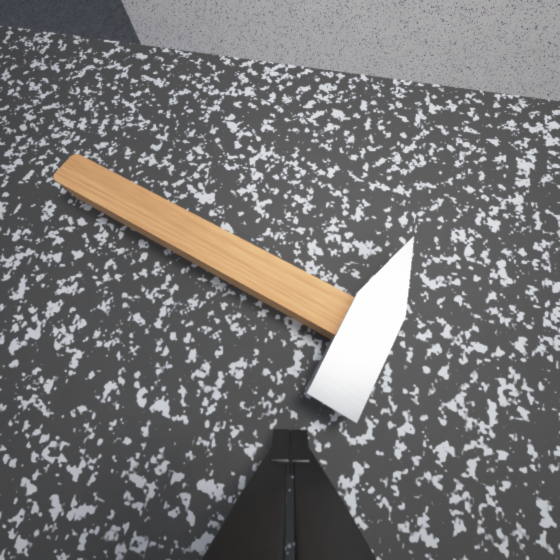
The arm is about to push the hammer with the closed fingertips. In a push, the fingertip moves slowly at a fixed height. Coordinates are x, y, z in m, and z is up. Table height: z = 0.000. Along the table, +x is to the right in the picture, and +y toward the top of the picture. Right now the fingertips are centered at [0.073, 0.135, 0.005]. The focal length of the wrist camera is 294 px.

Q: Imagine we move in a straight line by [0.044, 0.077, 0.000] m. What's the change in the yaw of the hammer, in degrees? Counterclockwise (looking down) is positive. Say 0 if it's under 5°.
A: 27

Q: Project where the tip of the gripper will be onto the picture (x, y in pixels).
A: [362, 295]

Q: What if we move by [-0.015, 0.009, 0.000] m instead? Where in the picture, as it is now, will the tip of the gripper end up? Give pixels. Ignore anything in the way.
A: [262, 416]

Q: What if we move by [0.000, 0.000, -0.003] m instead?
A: [290, 434]

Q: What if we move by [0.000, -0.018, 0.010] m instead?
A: [290, 481]

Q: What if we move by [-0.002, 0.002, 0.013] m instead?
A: [285, 435]

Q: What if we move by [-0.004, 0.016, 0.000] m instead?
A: [281, 402]
